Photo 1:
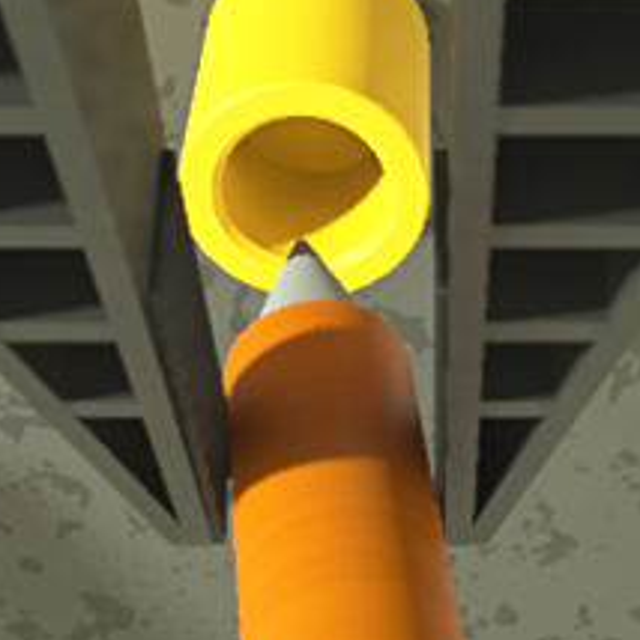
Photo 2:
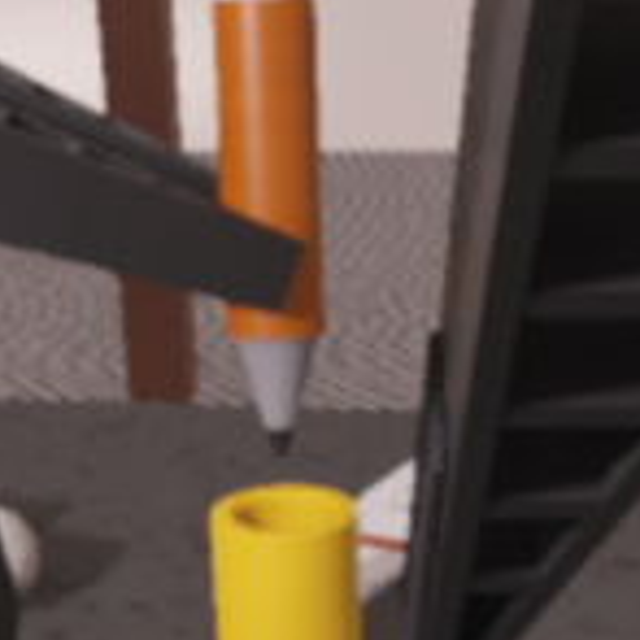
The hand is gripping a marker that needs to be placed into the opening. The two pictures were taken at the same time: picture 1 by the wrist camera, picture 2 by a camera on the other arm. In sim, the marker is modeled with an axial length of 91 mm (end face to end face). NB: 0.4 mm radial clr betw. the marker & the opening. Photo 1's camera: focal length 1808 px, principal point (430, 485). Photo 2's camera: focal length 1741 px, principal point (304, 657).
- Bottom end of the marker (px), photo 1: (301, 246)
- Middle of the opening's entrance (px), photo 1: (304, 195)
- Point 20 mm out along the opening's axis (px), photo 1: (294, 295)
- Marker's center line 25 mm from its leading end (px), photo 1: (319, 384)
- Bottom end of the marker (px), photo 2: (281, 456)
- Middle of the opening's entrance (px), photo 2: (284, 510)
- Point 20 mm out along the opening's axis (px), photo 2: (279, 410)
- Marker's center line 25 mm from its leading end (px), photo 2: (276, 324)
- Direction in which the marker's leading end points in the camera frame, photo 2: [0.03, 0.95, 0.32]
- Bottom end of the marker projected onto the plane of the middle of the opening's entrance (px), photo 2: (283, 509)
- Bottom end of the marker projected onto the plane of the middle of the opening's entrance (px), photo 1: (306, 194)

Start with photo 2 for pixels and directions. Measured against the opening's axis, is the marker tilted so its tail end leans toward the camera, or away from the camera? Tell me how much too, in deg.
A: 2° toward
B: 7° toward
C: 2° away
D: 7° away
D

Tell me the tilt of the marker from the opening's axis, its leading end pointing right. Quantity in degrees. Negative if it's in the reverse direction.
0
